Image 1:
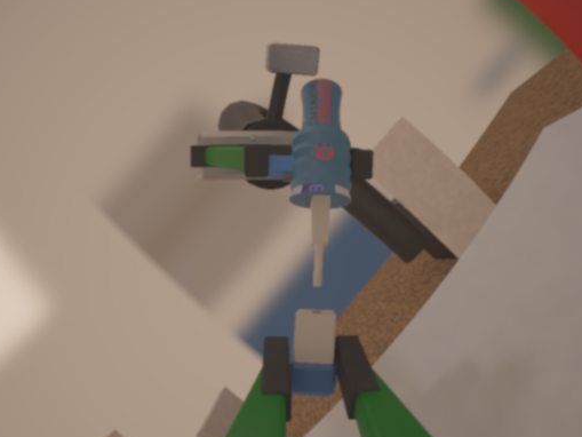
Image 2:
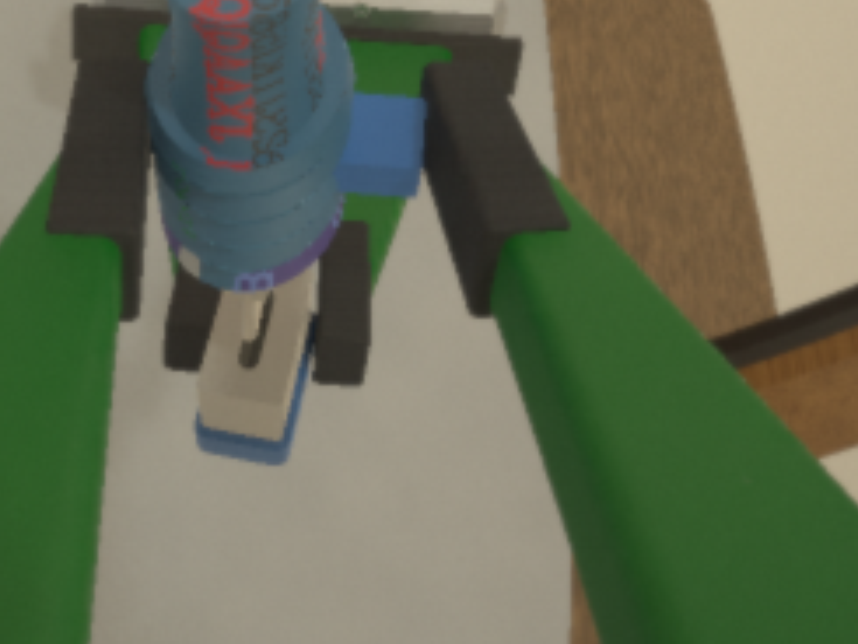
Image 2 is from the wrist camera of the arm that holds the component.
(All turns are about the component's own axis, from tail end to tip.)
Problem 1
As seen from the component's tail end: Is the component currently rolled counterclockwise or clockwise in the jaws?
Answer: clockwise
